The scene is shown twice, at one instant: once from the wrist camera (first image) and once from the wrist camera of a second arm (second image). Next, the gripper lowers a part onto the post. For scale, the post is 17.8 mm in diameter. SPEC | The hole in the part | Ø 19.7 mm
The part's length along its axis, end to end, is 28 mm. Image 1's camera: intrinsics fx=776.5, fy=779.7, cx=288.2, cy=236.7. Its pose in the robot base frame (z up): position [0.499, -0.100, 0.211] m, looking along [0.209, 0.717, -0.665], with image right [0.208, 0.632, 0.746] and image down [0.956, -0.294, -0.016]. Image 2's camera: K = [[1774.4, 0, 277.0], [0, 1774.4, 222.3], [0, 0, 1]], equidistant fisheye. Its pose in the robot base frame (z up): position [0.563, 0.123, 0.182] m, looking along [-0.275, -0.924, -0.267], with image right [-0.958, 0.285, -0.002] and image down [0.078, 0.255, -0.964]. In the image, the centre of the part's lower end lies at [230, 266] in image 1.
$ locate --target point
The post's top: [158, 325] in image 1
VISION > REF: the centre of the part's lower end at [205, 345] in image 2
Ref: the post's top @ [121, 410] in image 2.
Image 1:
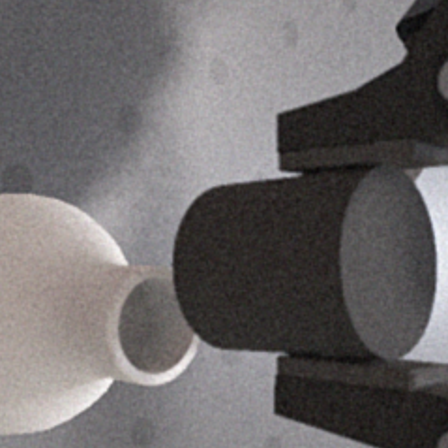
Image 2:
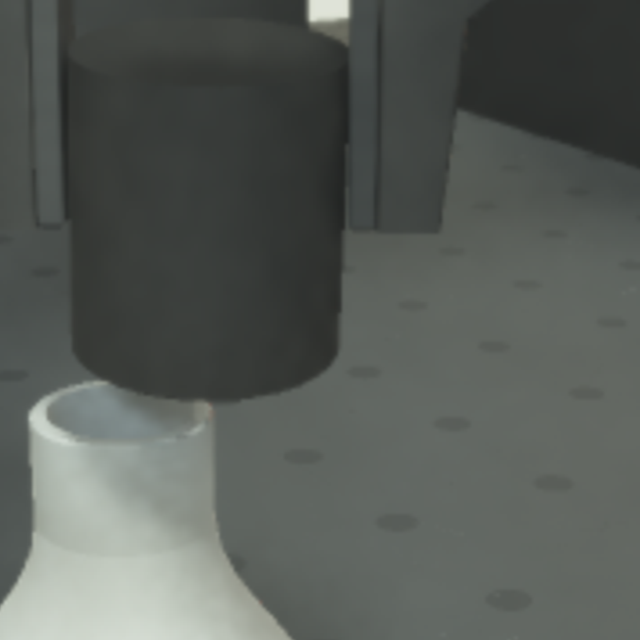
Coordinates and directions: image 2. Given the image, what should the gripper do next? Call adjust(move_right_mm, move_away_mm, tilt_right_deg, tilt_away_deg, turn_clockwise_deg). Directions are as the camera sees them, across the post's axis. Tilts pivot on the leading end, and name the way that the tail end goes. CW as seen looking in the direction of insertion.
adjust(-8.0, 7.0, -1, 4, 0)
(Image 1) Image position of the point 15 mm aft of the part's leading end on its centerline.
[312, 264]
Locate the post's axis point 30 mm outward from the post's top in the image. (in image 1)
[312, 339]
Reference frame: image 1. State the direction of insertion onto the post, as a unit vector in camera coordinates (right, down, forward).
[-0.75, 0.02, 0.67]
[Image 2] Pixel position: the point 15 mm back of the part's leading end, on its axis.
[207, 188]
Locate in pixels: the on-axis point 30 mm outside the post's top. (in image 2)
[112, 104]
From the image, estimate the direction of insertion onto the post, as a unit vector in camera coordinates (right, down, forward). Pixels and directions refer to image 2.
[0.00, 0.96, 0.27]
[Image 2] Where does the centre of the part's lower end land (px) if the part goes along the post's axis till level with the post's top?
[206, 436]
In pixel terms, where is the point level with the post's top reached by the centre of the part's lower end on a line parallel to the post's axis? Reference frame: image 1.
[190, 266]
